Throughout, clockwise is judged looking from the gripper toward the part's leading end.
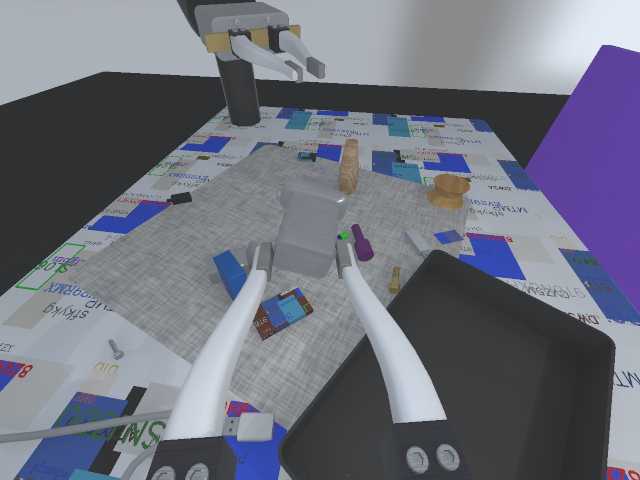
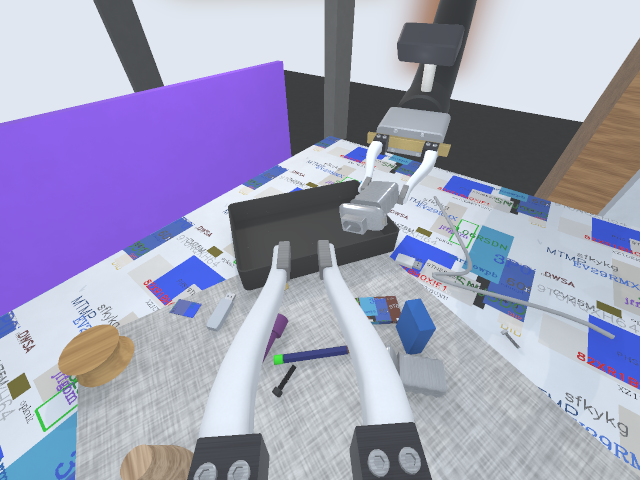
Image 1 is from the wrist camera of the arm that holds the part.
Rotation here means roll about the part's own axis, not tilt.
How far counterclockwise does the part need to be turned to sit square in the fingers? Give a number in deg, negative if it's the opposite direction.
+14
